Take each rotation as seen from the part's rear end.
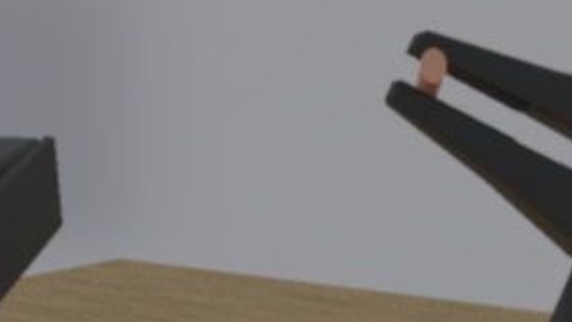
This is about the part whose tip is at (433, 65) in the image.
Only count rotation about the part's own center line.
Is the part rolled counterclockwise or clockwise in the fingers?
clockwise
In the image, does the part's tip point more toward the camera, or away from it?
toward
